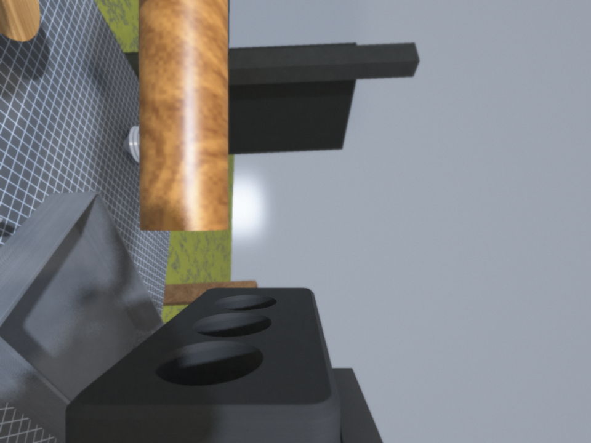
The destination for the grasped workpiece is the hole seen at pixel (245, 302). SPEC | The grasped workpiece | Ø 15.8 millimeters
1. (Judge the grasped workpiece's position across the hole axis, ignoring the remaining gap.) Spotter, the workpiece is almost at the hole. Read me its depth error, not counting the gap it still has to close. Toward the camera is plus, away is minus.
+27.2 mm
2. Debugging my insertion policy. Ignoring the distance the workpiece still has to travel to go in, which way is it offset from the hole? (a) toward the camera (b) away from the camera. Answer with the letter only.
a
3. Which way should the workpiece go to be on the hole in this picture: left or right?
right
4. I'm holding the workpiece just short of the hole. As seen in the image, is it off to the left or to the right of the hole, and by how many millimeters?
To the left, 13.1 mm
